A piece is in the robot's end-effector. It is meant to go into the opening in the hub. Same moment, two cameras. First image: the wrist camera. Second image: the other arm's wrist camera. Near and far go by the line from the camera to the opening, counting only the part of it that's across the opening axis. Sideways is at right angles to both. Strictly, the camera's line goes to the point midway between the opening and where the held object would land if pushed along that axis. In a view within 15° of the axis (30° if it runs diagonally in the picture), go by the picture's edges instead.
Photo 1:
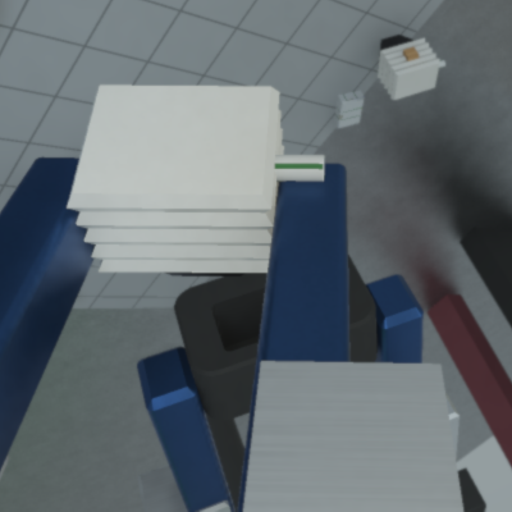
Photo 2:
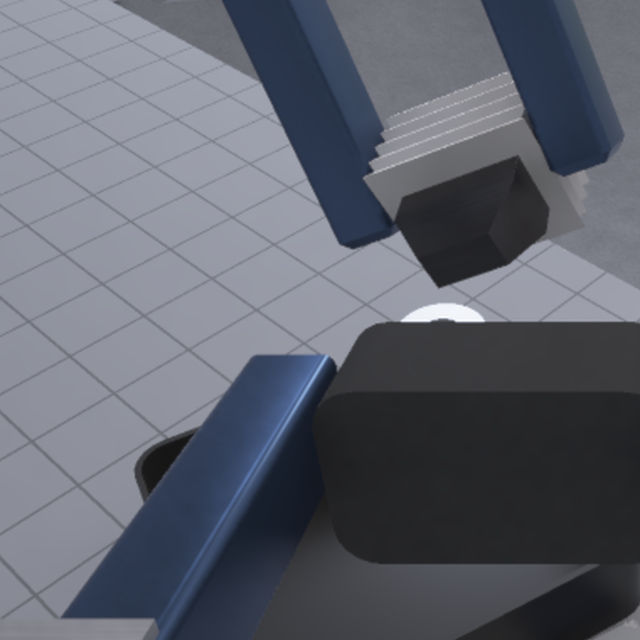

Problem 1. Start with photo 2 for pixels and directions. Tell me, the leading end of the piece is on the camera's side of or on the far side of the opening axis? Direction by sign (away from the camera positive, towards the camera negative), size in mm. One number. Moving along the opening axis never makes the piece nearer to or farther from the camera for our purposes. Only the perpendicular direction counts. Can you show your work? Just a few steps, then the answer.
Photo 2: leading end at (462, 261), opening at (508, 391)
Photo 1: leading end at (208, 260), opening at (270, 311)
Let g be the gap along the axis, d the offset away from photo 2's camera, and s the offset to the right in photo 2
s ≈ -13.6 mm
In photo 2 it looks 19.3 mm out along the axis: 0.56 g - 0.83 d - 0.07 s = 19.3
In photo 1 it looks 12.5 mm out along the axis: 0.64 g + 0.66 d + 0.4 s = 12.5
Solving: g = 30.0 mm, d = -1.9 mm
Answer: -1.9

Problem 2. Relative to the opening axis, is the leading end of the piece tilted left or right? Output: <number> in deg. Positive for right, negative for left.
6

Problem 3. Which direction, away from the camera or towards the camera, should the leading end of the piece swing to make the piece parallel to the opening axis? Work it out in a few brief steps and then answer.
Leading end at (462, 261)
30 mm back along its center line: (485, 165)
If it were straight, that would be at (492, 196)
The difference has a component of 28.1 px towards the camera
At about 4.75 px/mm, that's 28.1 / 4.75 = 5.9 mm
Its back end leans asin(5.9 / 30) = 11° that way, so its leading end points away from the camera
Answer: towards

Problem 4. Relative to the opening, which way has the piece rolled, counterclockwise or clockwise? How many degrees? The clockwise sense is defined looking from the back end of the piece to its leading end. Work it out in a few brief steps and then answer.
Across its leading end, its midline runs from (427, 273) to (498, 249)
Matched to the opening, that would run from (422, 262) to (503, 261)
So it's rolled about 22° clockwise
Answer: clockwise, 22°

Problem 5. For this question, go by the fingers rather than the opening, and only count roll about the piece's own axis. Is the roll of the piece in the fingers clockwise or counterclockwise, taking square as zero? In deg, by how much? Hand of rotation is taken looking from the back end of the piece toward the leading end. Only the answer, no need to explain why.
0°
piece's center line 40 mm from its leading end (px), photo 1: (177, 138)
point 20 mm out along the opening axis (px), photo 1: (260, 254)
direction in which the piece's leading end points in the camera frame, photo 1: [-0.01, 0.60, 0.80]
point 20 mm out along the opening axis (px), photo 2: (527, 326)
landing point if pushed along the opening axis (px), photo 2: (422, 351)
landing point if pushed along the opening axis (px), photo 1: (230, 349)
